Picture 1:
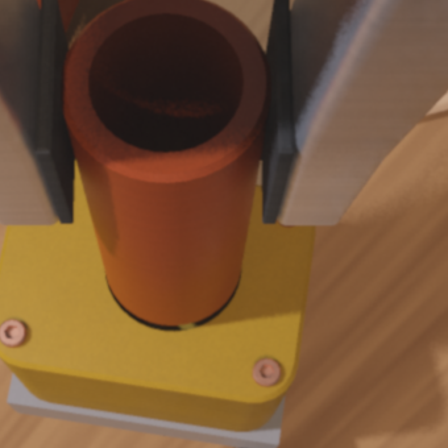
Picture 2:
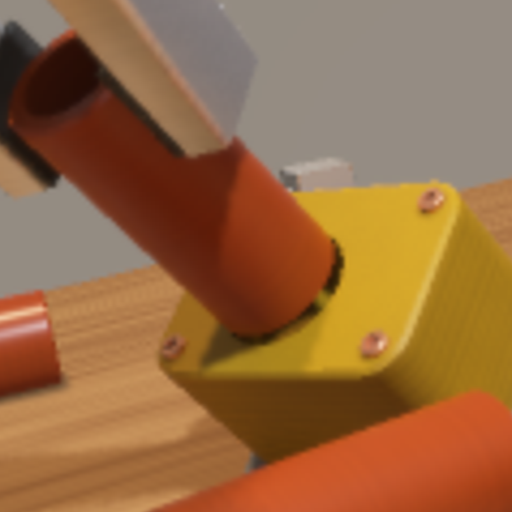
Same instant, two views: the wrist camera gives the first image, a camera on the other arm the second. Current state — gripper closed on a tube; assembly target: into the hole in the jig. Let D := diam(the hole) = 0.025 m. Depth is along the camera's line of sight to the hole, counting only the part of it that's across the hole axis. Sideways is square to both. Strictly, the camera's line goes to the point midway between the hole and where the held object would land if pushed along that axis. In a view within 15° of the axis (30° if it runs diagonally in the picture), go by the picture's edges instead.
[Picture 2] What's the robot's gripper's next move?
It's lined up and straight, so push it straight in.
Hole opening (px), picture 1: (173,265)
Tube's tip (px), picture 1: (173,259)
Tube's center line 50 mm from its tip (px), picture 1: (167,113)
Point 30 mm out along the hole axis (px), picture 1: (170,196)
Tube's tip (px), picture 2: (274,278)
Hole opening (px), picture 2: (283,287)
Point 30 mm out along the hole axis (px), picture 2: (185,186)
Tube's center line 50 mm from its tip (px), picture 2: (98,101)
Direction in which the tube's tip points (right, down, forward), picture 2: [0.45, 0.58, 0.68]
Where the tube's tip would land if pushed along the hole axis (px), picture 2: (283,287)
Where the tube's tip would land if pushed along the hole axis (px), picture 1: (173,265)
